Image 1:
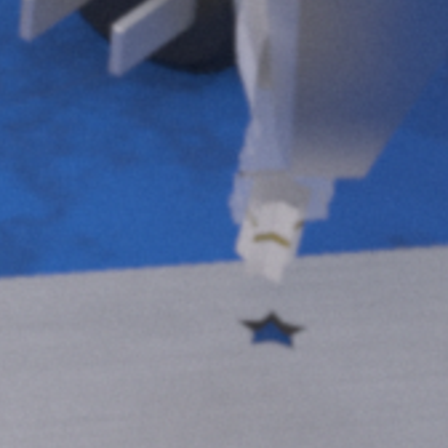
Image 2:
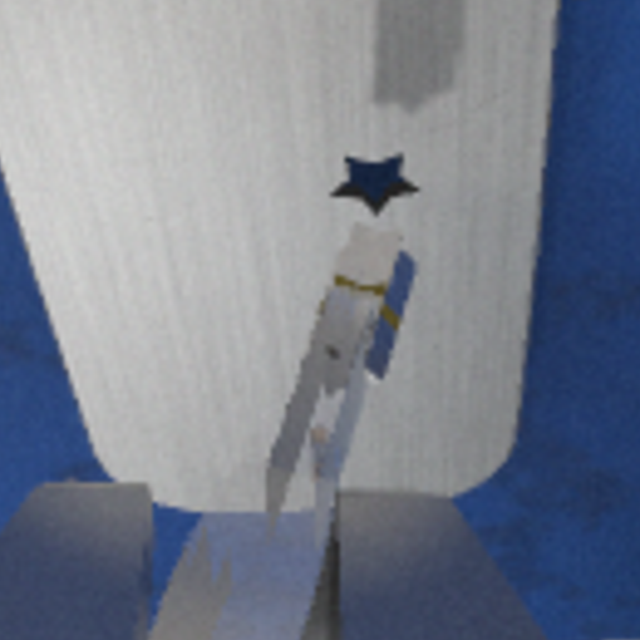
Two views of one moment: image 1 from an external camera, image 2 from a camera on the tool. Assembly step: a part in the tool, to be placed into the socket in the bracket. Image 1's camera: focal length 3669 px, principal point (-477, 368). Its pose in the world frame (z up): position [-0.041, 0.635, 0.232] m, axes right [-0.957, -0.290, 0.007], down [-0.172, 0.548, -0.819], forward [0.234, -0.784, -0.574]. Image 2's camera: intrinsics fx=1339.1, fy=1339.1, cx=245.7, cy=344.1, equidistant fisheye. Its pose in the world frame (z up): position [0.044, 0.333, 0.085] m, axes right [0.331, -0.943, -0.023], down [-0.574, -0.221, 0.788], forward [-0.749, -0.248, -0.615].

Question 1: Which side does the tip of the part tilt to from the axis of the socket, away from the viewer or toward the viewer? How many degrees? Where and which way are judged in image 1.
15.1 degrees away
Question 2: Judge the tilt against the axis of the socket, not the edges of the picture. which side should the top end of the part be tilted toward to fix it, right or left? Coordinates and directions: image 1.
left
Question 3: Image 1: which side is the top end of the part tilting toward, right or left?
right
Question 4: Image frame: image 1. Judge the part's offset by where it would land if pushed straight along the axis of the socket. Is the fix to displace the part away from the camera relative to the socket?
Yes
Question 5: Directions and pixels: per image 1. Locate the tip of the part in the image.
(263, 262)
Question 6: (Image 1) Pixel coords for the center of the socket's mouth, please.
(272, 330)
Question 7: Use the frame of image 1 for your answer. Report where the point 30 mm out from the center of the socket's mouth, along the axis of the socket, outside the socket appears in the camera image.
(308, 90)
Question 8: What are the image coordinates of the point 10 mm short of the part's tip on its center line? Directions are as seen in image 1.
(280, 199)
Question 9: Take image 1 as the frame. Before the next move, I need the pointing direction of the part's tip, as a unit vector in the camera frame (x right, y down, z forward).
[-0.02, 0.63, 0.77]
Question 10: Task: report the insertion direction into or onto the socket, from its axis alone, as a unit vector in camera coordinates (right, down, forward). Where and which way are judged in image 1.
[-0.01, 0.82, 0.57]
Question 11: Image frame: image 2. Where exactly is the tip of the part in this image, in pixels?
(379, 247)
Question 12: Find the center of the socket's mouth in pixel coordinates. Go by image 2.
(375, 182)
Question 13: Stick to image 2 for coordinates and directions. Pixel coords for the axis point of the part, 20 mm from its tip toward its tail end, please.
(308, 462)
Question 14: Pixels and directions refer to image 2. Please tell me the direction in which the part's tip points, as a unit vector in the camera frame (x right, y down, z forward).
[0.29, -0.75, 0.59]
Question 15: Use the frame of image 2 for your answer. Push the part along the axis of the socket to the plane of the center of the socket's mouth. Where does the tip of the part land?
(374, 164)
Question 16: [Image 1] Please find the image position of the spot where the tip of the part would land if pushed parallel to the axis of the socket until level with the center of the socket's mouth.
(253, 332)
